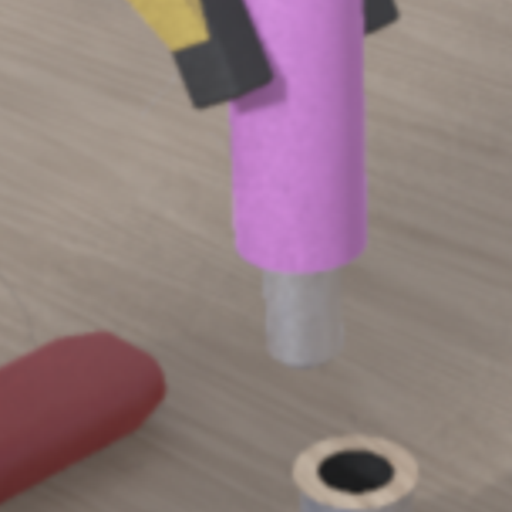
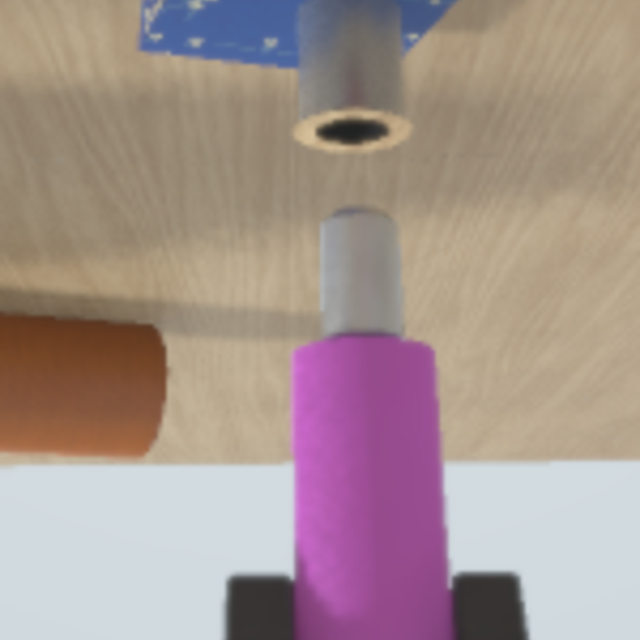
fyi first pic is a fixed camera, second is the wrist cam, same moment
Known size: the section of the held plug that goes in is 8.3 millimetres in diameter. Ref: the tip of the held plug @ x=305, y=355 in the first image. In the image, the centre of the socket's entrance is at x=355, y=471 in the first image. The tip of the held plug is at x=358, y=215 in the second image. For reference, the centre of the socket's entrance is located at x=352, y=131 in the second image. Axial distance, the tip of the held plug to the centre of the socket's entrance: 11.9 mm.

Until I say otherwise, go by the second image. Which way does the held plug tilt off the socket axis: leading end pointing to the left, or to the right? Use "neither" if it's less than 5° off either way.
neither
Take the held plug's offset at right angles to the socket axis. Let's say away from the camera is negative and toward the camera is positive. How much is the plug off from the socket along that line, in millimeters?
+7.2 mm
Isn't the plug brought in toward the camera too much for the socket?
Yes
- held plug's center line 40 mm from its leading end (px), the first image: x=293, y=14
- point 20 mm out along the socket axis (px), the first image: x=356, y=313
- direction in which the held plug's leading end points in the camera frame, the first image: [0.03, 0.91, 0.40]
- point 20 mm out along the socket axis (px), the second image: x=358, y=310
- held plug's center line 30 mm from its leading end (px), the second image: x=370, y=534
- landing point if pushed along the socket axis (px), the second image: x=355, y=108
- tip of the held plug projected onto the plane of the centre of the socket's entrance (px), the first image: x=306, y=447
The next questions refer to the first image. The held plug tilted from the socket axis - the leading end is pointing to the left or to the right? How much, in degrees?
right, 1°
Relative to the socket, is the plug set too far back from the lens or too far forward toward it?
Too far back from the lens, 4.7 mm.
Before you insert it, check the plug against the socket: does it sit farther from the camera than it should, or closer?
Farther
